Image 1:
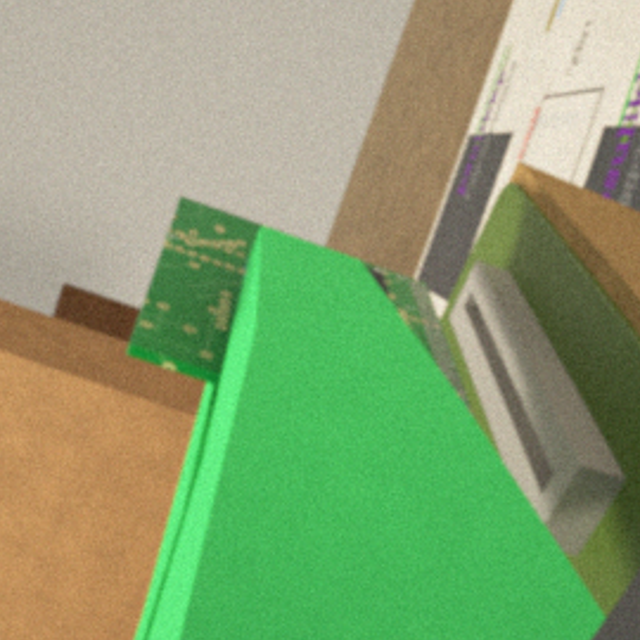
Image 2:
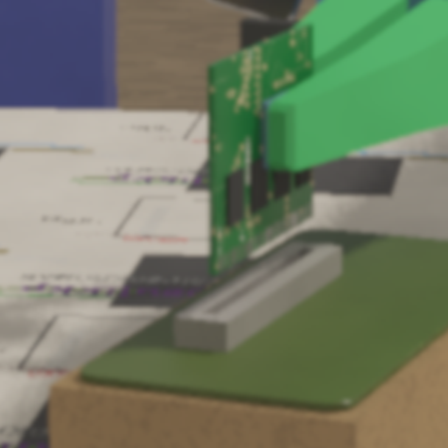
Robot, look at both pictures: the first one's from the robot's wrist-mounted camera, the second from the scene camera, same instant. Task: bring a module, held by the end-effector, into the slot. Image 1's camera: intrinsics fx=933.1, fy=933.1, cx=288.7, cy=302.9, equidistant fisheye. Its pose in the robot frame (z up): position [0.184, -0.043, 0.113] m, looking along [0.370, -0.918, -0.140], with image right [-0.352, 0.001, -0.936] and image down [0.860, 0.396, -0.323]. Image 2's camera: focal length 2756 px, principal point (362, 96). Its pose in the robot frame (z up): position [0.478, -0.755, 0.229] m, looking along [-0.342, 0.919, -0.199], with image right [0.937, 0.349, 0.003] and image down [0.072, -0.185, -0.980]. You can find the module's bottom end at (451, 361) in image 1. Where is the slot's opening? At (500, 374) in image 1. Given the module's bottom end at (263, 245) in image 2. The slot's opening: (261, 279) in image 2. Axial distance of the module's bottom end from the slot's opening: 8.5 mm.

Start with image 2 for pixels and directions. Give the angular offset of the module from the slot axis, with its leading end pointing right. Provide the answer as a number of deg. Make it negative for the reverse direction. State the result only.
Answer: 0.1
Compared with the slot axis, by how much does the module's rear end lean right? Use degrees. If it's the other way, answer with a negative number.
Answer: -0.1
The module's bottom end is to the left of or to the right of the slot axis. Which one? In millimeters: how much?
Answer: Right, 0.5 mm
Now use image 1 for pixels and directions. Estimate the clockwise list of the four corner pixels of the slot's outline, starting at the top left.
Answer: (470, 290), (553, 474), (541, 494), (463, 306)
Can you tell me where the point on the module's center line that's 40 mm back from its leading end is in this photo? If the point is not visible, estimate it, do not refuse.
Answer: (210, 277)
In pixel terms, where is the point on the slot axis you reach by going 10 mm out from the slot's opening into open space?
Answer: (445, 355)
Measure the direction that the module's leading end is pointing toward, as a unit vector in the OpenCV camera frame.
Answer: [0.93, 0.32, 0.15]
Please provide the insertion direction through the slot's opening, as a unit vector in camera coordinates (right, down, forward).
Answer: [0.94, 0.32, 0.14]
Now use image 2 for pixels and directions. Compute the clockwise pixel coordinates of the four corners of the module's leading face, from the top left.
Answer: (210, 274), (306, 217), (312, 218), (217, 275)
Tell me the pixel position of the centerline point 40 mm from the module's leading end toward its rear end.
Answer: (262, 78)
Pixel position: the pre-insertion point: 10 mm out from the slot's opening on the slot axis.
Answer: (261, 238)
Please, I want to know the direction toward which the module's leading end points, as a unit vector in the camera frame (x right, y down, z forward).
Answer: [0.00, 0.98, 0.19]
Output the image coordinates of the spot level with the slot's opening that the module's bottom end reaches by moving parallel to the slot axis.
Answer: (263, 280)
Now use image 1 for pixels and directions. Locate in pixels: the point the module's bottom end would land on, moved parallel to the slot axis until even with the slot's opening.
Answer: (499, 377)
